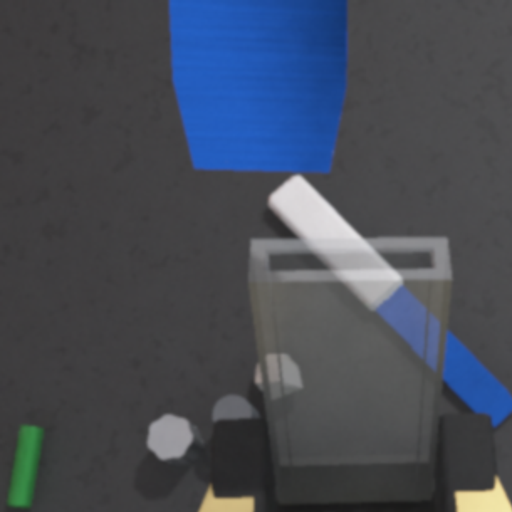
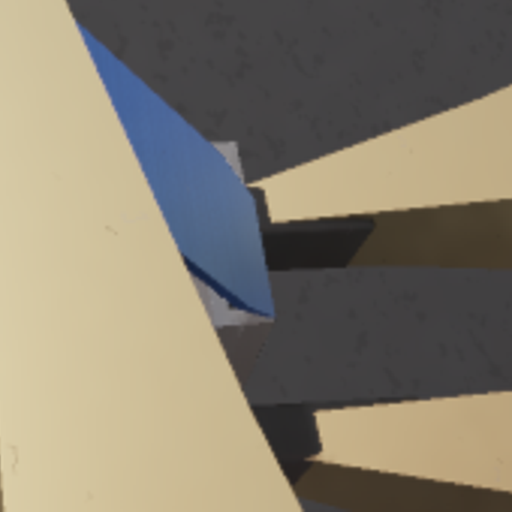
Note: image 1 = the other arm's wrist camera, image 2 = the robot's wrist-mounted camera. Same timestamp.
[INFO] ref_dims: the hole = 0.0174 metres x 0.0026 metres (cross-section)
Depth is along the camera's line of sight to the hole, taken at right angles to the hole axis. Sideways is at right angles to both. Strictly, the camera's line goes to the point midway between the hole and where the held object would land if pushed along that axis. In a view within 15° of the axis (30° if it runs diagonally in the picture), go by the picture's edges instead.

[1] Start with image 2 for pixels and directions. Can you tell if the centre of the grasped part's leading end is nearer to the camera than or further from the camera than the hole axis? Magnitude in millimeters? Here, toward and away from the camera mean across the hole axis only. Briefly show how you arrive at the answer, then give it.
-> Image 2: tip at (261, 257), hole at (226, 230)
Image 1: tip at (262, 170), hole at (350, 259)
Let g be the gap along the axis, d the offset away from image 2's camera, and s the offset to the right in image 2
s ≈ 4.4 mm
In image 2 it looks -1.1 mm out along the axis: 0.44 g + 0.9 d - 0.02 s = -1.1
In image 1 it looks 8.5 mm out along the axis: 0.72 g - 0.36 d - 0.59 s = 8.5
Solving: g = 11.9 mm, d = -7.0 mm
So: Nearer, 7.0 mm
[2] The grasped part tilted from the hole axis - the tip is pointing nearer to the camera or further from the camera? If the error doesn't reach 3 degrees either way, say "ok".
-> Further
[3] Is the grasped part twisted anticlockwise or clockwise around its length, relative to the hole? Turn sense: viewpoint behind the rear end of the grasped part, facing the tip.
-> Clockwise
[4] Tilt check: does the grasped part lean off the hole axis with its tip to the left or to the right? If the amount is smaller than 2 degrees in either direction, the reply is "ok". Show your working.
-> Tip at (261, 257)
20 mm back along its center line: (179, 187)
If it were straight, that would be at (298, 170)
The difference has a component of 104.1 px to the left
At about 10.9 px/mm, that's 104.1 / 10.9 = 9.6 mm
Its rear end leans asin(9.6 / 20) = 29° that way, so its tip points to the right
So: Right
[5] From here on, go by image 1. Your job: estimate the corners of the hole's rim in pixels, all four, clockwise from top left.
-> (268, 251), (430, 249), (432, 266), (267, 268)
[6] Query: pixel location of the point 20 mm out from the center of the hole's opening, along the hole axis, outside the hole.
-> (346, 97)
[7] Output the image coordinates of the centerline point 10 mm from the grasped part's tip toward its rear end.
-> (260, 60)
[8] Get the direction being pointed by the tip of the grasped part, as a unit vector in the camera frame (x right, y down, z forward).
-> [-0.03, 0.94, 0.33]
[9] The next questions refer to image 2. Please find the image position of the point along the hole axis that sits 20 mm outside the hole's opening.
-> (256, 148)
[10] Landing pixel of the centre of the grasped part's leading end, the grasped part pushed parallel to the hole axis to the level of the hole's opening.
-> (242, 302)
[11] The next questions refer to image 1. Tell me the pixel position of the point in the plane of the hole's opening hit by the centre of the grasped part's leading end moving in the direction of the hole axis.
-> (272, 261)
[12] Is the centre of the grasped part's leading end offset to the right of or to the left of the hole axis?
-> Left
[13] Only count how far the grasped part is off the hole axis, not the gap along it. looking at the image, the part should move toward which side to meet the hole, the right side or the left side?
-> the right side
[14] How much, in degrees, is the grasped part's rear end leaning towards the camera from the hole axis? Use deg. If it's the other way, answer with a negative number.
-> -32
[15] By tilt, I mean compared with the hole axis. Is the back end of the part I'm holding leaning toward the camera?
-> No.
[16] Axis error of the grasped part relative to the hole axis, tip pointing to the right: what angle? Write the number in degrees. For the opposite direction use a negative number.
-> -4
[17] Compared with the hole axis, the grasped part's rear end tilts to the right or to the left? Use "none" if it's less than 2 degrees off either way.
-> Right
